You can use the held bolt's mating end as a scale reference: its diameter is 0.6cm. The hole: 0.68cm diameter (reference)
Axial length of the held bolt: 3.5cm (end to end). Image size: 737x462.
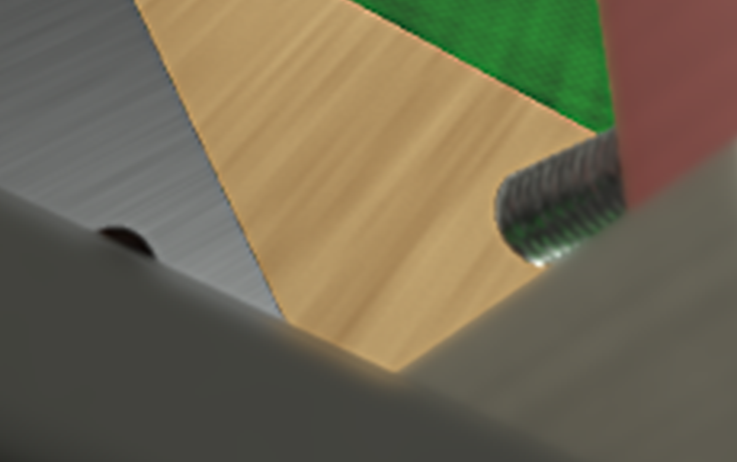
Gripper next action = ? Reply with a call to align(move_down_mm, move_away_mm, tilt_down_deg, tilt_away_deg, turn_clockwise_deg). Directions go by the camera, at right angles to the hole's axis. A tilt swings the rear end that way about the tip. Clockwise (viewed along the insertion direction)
align(-4.1, -5.4, 5, 5, 0)
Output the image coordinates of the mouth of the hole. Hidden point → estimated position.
[119, 272]
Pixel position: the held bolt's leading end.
[532, 218]
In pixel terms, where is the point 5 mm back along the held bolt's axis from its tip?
[584, 197]
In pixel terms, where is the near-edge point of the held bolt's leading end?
[496, 229]
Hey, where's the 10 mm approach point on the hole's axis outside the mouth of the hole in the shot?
[195, 248]
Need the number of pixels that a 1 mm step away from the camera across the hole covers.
11.9
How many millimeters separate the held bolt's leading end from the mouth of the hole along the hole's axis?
36.5 mm
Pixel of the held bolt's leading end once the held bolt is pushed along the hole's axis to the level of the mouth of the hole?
[195, 310]
